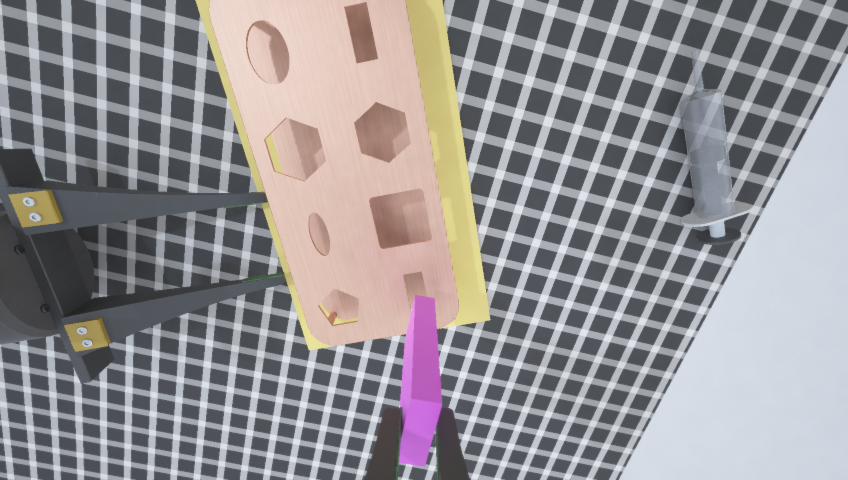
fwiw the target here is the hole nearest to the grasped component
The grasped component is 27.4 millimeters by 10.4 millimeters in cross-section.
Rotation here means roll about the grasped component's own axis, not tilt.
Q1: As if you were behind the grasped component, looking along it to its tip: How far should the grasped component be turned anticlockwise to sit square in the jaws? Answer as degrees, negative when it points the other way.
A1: 12
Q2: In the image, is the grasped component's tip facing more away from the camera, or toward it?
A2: Away
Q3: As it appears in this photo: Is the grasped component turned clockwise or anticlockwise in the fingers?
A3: Clockwise
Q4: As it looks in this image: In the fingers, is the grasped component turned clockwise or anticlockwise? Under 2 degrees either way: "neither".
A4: Clockwise
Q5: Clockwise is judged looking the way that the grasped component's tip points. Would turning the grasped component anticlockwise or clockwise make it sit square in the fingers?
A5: Anticlockwise
